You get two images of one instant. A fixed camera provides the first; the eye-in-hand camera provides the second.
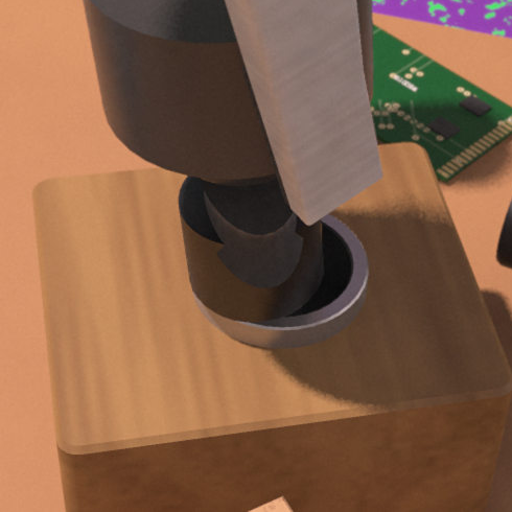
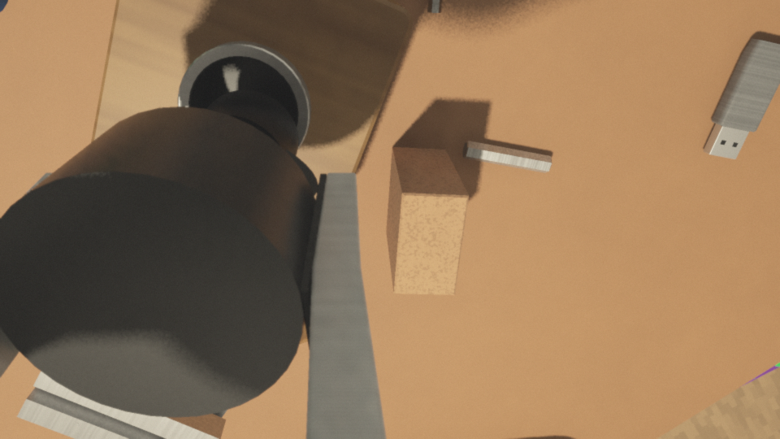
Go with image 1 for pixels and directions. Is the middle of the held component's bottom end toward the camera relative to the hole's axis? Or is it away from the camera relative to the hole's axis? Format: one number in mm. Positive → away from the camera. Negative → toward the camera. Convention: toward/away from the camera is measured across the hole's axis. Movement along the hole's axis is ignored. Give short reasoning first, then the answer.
Image 1: leading end at (256, 274), hole at (280, 262)
Image 2: leading end at (251, 135), hole at (244, 111)
Let g be the gap along the axis, d the offset away from image 1's camera, and s the offset to the right in image 1
s ≈ -4.6 mm
In image 1 it looks -2.6 mm out along the axis: 0.69 g + 0.72 d + 0.01 s = -2.6
In image 2 it looks 5.3 mm across the axis (right is positive): -0.99 d - 0.14 s = 5.3
Solving: g = 1.2 mm, d = -4.7 mm
Answer: -4.7

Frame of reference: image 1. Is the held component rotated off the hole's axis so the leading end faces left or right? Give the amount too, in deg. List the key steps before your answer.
Leading end at (256, 274)
50 mm back along its center line: (237, 77)
If it were straight, that would be at (262, 75)
The difference has a component of 24.9 px left
At about 5.79 px/mm, that's 24.9 / 5.79 = 4.3 mm
Its tail end leans asin(4.3 / 50) = 5° that way, so its leading end points right
Answer: 5° right

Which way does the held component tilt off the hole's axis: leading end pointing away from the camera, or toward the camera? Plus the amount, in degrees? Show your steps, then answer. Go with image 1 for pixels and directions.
Leading end at (256, 274)
50 mm back along its center line: (237, 77)
If it were straight, that would be at (262, 75)
The difference has a component of 1.7 px toward the camera
At about 3.64 px/mm, that's 1.7 / 3.64 = 0.5 mm
Its tail end leans asin(0.5 / 50) = 1° that way, so its leading end points away from the camera
Answer: 1° away
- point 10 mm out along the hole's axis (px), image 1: (282, 226)
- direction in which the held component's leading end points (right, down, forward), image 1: [0.03, 0.70, 0.71]
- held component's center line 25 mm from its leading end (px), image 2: (229, 173)
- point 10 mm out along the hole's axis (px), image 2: (236, 121)
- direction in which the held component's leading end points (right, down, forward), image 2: [-0.02, -0.49, 0.87]
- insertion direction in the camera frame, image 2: [-0.06, -0.42, 0.90]
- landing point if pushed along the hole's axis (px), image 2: (251, 134)
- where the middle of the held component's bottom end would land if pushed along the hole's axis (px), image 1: (256, 278)
